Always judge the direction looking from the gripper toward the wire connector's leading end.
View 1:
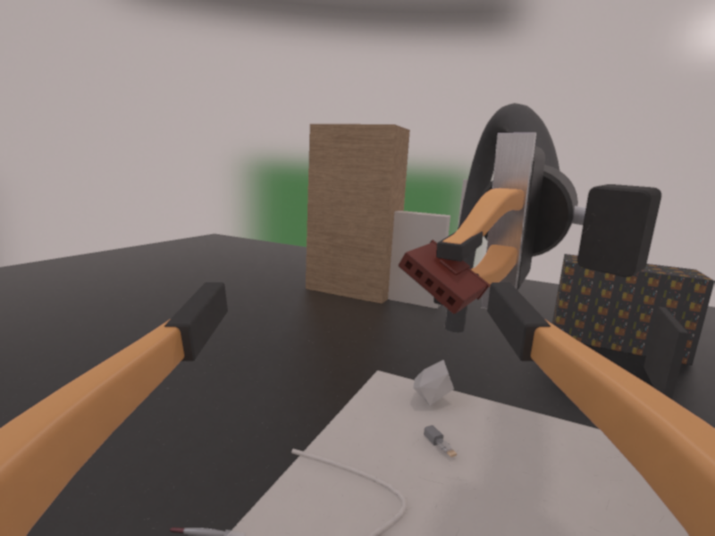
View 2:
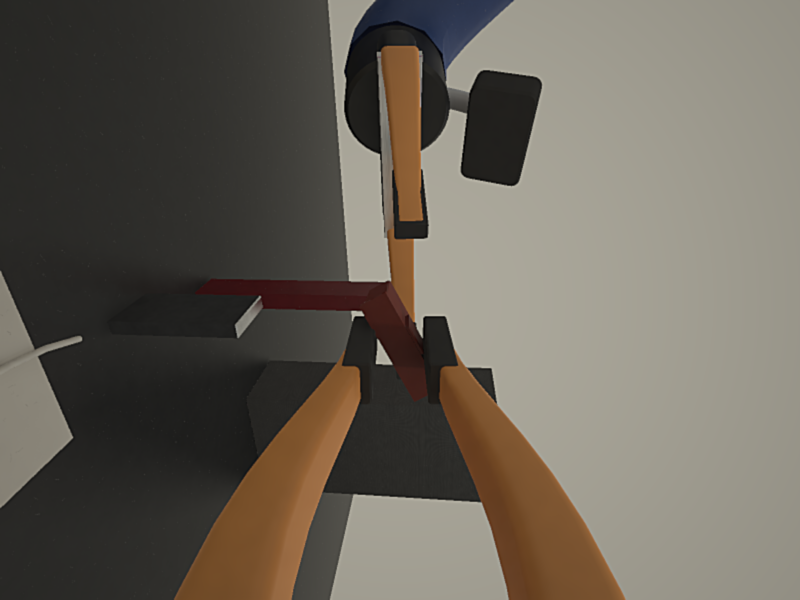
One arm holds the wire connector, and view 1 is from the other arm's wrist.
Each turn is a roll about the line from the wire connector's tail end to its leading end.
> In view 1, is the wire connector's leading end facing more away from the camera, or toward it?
toward
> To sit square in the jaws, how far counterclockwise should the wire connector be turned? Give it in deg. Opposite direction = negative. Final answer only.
-29
